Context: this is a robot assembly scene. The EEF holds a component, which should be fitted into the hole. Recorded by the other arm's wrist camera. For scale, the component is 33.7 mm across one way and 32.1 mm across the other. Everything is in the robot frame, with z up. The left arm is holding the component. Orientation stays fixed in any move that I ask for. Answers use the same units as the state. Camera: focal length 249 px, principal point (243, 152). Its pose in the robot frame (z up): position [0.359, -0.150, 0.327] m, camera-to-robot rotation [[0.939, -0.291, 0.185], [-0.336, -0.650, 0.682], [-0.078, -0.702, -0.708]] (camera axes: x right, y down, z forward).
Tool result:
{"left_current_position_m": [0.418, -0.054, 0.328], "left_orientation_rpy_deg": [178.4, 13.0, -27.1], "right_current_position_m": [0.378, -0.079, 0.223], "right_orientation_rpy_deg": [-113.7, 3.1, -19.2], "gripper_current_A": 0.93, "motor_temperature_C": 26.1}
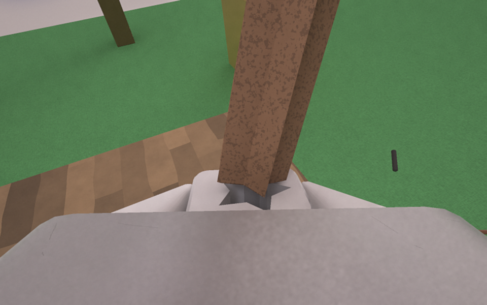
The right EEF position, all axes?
[0.378, -0.079, 0.223]

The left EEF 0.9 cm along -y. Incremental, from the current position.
[0.000, -0.009, 0.000]

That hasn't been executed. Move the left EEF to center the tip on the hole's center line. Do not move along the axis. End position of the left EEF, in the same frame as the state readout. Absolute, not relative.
[0.417, -0.059, 0.330]
